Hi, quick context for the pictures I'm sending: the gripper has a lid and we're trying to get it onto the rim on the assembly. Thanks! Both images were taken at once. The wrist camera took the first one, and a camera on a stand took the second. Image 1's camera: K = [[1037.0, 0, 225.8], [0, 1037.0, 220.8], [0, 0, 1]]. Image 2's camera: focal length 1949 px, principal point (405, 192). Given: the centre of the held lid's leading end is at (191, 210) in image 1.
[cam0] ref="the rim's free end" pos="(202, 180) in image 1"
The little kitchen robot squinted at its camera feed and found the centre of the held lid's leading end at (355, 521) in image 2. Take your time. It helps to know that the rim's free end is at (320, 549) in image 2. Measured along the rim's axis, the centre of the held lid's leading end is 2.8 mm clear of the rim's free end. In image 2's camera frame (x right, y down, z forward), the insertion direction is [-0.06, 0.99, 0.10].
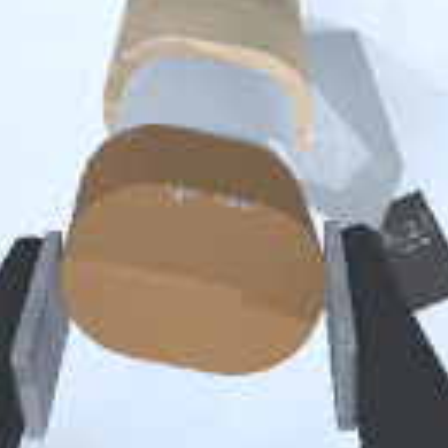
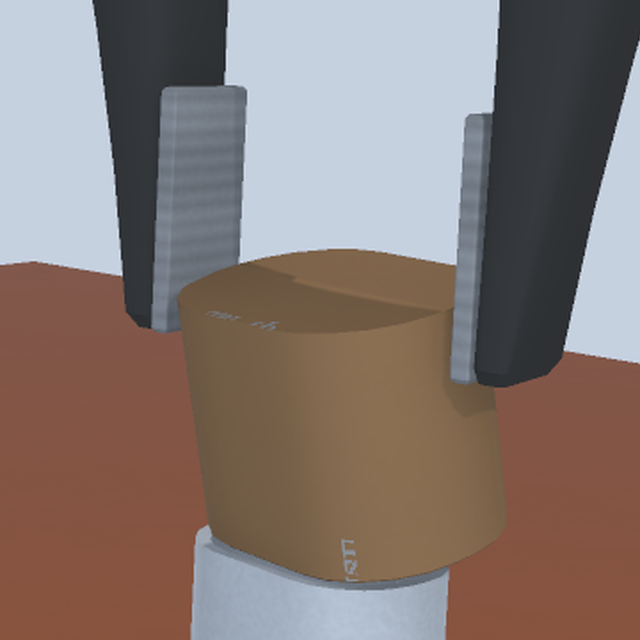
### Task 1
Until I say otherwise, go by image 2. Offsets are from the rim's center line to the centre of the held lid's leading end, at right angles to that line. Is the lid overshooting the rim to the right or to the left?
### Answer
right
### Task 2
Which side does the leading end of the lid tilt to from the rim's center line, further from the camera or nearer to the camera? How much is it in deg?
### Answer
further, 7°
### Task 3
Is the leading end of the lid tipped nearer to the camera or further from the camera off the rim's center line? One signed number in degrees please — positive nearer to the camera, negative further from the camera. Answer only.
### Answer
-7
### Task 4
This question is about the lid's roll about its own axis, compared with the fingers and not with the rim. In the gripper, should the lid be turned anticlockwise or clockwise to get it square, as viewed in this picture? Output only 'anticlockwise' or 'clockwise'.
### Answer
anticlockwise
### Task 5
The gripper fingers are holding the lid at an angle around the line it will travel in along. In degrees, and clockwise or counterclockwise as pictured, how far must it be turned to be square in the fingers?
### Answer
17 degrees, counterclockwise
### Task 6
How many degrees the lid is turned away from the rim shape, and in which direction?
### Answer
4° clockwise
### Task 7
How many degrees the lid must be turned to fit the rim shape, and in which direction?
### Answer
4° counterclockwise
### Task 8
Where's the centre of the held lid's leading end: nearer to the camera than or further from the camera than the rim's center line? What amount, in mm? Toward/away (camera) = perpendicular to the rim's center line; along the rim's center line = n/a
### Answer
further, 2.2 mm
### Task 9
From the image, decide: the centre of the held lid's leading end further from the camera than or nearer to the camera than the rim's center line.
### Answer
further
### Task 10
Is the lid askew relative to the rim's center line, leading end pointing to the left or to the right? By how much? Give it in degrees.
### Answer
right, 9°
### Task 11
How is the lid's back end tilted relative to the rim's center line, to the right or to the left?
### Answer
left
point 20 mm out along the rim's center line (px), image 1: (197, 253)
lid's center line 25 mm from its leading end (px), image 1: (194, 278)
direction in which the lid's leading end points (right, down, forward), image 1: [-0.05, -0.37, 0.93]
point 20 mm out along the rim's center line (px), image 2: (330, 368)
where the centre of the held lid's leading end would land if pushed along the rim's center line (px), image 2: (354, 545)
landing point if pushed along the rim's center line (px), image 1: (191, 201)
